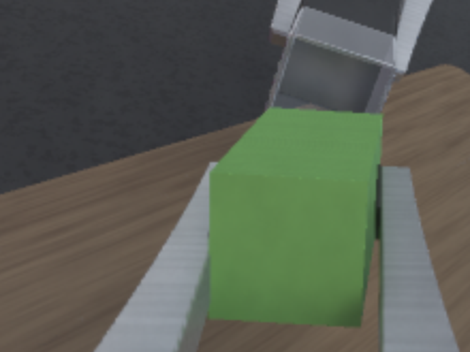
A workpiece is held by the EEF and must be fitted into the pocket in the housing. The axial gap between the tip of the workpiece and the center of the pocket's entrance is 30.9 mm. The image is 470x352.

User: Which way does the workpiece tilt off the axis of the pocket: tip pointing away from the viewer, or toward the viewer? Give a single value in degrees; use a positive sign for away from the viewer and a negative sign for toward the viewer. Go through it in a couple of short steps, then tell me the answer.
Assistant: If it were straight, the workpiece would be seen about 32° from end-on
It's seen about 22° from end-on
Its rear end leans 32 - 22 = 10° toward the viewer, so its tip points away from the viewer
Final answer: 10
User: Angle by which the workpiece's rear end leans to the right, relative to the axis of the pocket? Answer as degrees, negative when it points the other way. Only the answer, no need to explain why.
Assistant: -5
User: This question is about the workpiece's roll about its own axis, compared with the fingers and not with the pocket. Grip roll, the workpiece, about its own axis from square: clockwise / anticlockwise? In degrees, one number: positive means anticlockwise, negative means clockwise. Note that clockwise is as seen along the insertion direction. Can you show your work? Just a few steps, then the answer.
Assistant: Across its tip, its midline runs from (268, 162) to (380, 168)
Square in the fingers, that would run from (268, 162) to (380, 168)
So it's rolled about 0°
Final answer: 0
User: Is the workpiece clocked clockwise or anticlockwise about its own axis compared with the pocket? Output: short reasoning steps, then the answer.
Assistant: Across its tip, its midline runs from (268, 162) to (380, 168)
Matched to the pocket, that would run from (270, 146) to (376, 184)
So it's rolled about 17° anticlockwise
Final answer: anticlockwise
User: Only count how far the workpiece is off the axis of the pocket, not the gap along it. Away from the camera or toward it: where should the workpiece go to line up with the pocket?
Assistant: Toward it
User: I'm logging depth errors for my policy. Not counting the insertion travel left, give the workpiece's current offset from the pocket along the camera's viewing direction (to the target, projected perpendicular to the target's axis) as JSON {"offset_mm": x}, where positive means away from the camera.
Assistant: {"offset_mm": 4.1}
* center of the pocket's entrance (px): (327, 98)
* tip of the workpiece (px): (324, 165)
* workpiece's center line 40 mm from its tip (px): (293, 235)
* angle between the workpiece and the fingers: 19°
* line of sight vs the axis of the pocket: 26°
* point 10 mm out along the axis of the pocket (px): (324, 113)
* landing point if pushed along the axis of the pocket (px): (333, 112)
